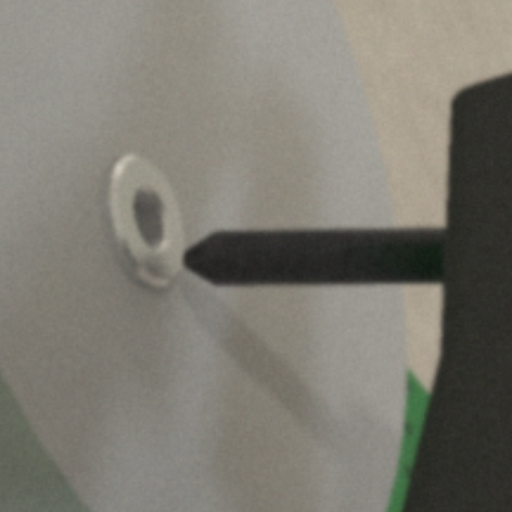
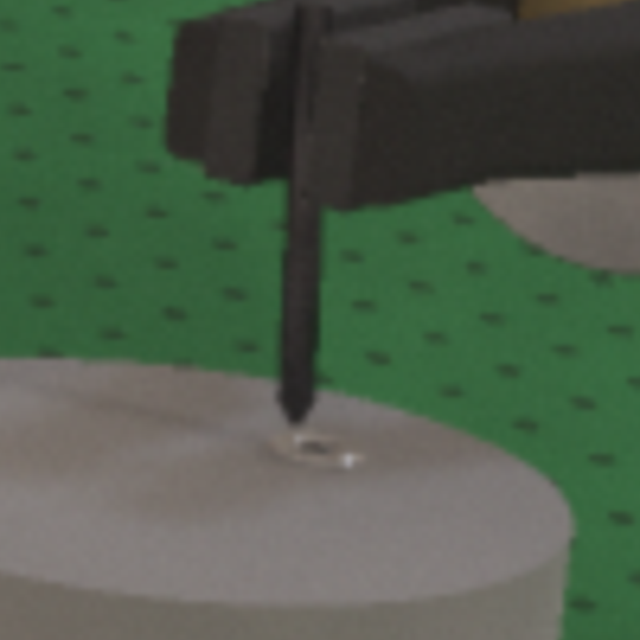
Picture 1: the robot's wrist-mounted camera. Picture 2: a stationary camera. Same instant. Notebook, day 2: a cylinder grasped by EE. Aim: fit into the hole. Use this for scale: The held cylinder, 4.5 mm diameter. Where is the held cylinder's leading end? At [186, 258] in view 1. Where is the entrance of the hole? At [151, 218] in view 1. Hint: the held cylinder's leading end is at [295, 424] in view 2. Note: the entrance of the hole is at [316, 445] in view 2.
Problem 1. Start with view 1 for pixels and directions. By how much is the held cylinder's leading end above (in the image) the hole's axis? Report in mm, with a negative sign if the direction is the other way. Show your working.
Tip at [186, 258], hole at [151, 218]
Gap along the axis ≈ 1.2 mm
Pushed straight in, it lands at [173, 262]
Its miss has a component of 48.7 px toward the bottom of the picture
Scale that way ≈ 12.29 px/mm
Offset = 48.7 / 12.29 = 4.0 mm
Final answer: -4.0
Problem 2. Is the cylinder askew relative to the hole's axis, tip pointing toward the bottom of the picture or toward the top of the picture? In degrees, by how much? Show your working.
Tip at [186, 258]
20 mm back along its center line: [420, 255]
If it were straight, that would be at [409, 193]
The difference has a component of 62.6 px toward the bottom of the picture
At about 12.83 px/mm, that's 62.6 / 12.83 = 4.9 mm
Its back end leans asin(4.9 / 20) = 14° that way, so its tip points toward the top of the picture
Final answer: up, 14°
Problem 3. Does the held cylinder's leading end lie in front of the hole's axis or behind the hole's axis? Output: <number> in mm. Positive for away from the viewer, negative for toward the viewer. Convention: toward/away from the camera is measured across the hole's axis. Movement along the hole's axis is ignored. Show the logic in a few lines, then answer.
View 1: tip at [186, 258], hole at [151, 218]
View 2: tip at [295, 424], hole at [316, 445]
Let g be the gap along the axis, d the offset away from view 1's camera, and s the offset downward in view 1
s ≈ 4.0 mm
In view 1 it looks 1.8 mm out along the axis: 0.88 g + 0.47 d - 0.01 s = 1.8
In view 2 it looks -2.7 mm across the axis (right is positive): -0.96 d - 0.29 s = -2.7
Solving: g = 1.2 mm, d = 1.6 mm
Final answer: 1.6
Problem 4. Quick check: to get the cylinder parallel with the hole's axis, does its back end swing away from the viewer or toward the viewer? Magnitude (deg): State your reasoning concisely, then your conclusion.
If it were straight, the cylinder would be seen about 63° from end-on
It's seen about 64° from end-on
Its back end leans 64 - 63 = 1° away from the viewer, so its tip points toward the viewer
Final answer: toward, 1°
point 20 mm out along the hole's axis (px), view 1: [374, 150]
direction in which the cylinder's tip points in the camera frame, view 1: [-0.96, 0.06, 0.27]
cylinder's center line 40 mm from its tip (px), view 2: [310, 70]
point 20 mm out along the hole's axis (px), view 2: [337, 273]
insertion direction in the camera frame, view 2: [-0.12, 0.99, 0.12]
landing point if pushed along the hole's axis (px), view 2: [294, 435]
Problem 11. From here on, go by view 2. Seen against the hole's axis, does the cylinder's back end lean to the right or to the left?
left
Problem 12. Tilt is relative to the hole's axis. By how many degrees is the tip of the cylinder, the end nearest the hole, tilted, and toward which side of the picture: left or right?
4° to the right
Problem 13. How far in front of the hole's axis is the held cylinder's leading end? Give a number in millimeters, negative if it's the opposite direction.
-3.3
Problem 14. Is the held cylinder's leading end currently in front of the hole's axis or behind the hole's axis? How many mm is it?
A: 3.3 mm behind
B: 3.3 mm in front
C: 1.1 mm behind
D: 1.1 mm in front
A
